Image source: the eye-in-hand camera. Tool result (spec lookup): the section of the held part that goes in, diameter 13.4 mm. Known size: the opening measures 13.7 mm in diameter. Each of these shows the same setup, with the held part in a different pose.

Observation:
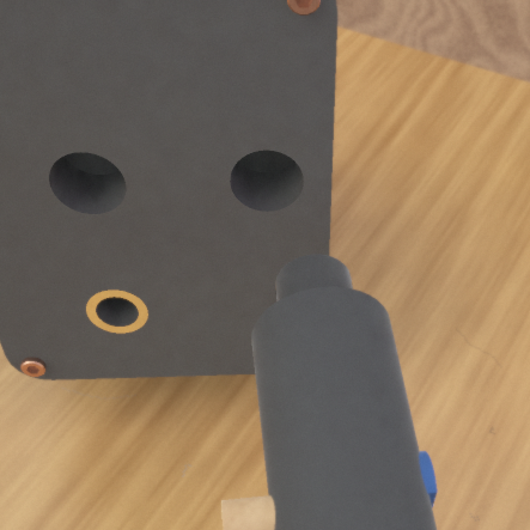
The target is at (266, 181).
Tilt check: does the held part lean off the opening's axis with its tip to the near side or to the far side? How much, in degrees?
near side, 5 degrees
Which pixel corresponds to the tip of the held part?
(312, 279)
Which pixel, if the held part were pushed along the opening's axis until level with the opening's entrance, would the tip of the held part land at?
(306, 202)

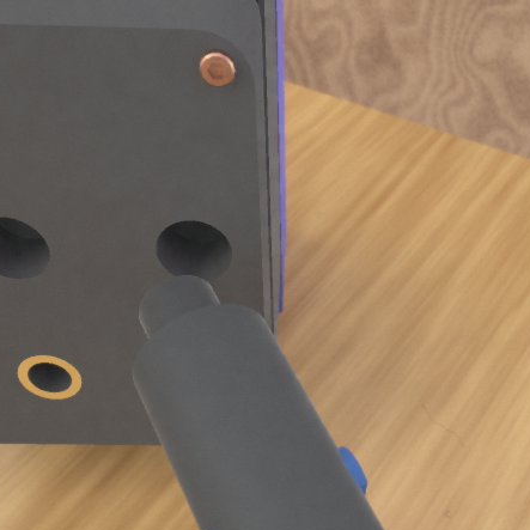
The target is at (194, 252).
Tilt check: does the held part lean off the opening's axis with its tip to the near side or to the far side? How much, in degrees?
near side, 3 degrees
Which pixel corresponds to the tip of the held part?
(175, 303)
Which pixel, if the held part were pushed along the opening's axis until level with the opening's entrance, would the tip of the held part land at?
(184, 252)

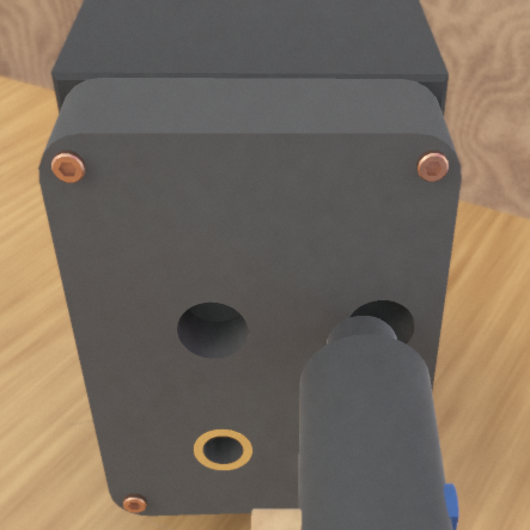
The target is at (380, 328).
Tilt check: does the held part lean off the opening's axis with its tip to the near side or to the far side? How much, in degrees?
near side, 1 degree
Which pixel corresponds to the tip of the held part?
(361, 342)
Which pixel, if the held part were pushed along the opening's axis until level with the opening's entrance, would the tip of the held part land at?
(359, 323)

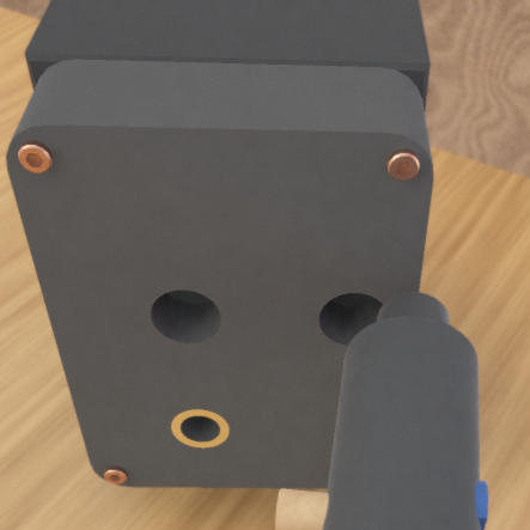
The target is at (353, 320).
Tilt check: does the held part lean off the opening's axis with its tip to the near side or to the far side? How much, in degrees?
near side, 1 degree
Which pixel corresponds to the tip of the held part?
(413, 318)
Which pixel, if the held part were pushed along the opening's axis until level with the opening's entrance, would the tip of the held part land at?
(410, 293)

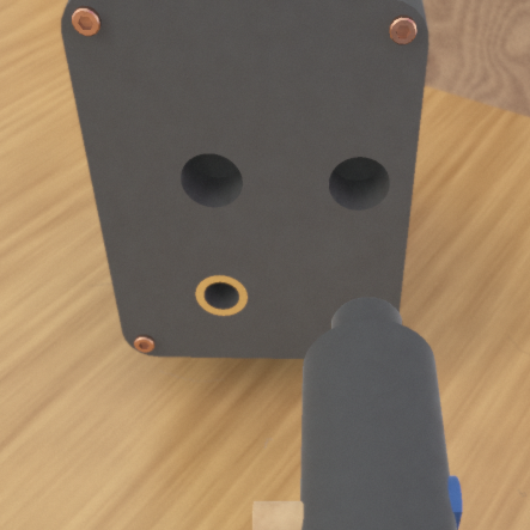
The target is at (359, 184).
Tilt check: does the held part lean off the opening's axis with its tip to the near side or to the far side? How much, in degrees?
0 degrees
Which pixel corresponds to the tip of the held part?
(366, 323)
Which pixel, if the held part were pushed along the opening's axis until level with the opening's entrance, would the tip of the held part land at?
(359, 184)

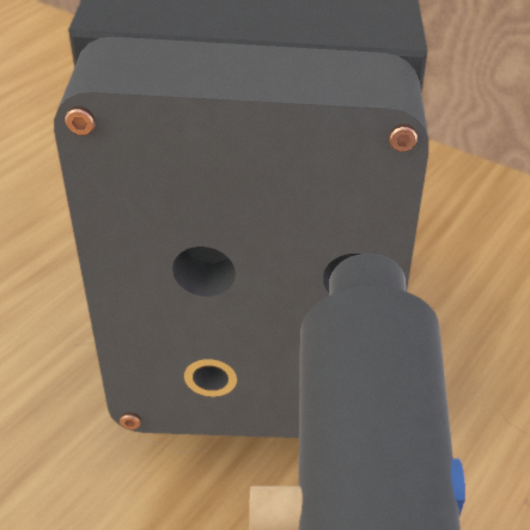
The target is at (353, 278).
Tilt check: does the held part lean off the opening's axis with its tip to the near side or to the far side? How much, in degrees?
near side, 9 degrees
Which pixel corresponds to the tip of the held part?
(367, 279)
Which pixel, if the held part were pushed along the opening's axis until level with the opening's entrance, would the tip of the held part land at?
(361, 184)

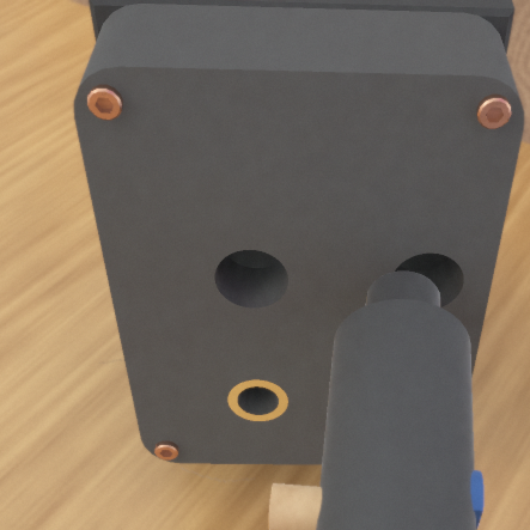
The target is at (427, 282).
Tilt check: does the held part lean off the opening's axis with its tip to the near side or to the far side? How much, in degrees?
near side, 5 degrees
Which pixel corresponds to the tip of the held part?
(403, 296)
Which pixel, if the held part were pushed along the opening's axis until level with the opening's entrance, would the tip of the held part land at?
(401, 275)

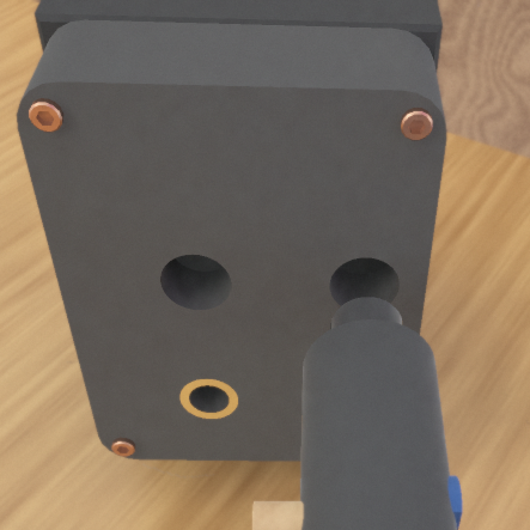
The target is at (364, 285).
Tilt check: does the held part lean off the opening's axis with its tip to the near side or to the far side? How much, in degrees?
0 degrees
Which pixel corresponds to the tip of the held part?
(366, 323)
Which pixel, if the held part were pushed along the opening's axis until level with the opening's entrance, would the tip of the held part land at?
(364, 285)
